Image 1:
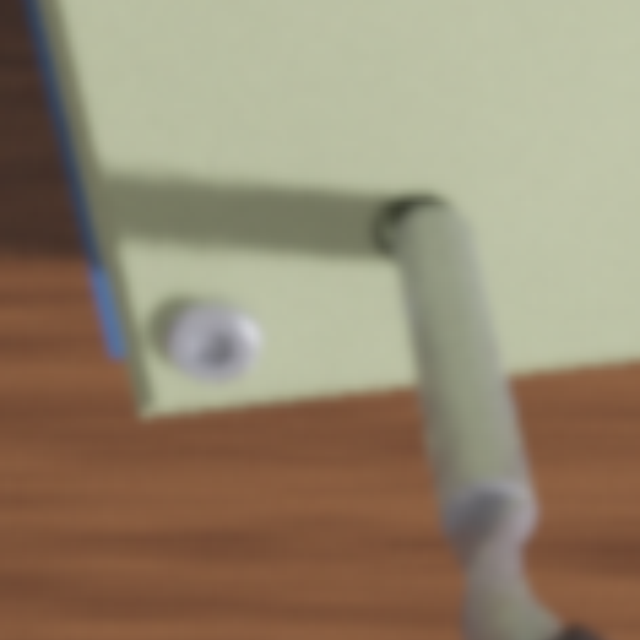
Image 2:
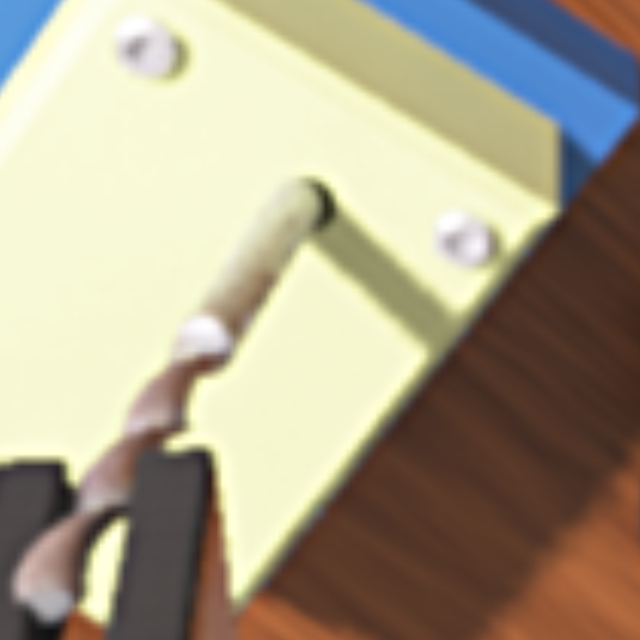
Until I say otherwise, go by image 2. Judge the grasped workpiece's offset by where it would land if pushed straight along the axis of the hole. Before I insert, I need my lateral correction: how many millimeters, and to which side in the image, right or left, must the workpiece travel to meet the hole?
1 mm, right
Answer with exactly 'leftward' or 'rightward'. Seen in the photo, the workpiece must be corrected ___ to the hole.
rightward
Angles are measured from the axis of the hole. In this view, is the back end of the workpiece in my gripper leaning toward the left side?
Yes
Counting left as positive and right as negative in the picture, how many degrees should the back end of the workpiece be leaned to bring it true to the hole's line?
-9°
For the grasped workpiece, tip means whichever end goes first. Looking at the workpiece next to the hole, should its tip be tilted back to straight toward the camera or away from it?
Its tip should be tilted back toward the camera.
